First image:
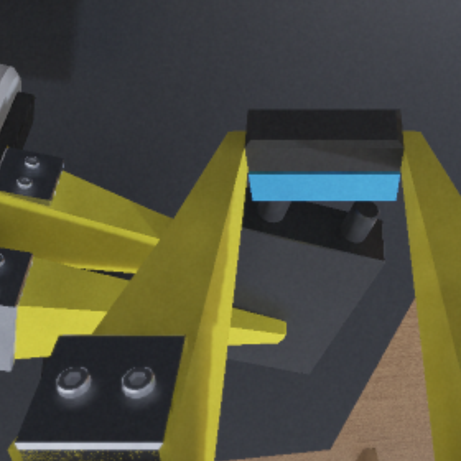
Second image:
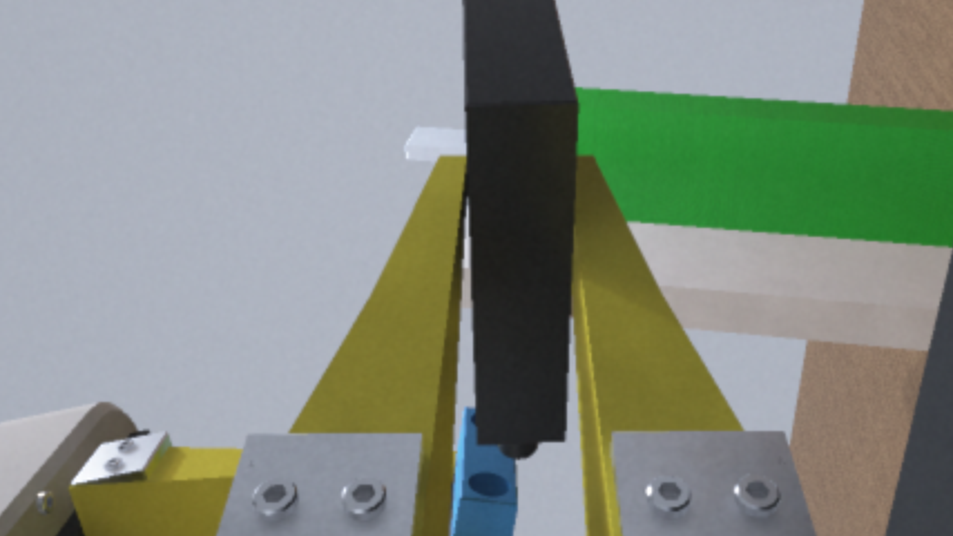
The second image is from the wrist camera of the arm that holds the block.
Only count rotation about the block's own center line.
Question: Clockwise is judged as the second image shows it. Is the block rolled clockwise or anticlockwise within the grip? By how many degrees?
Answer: anticlockwise, 3 degrees
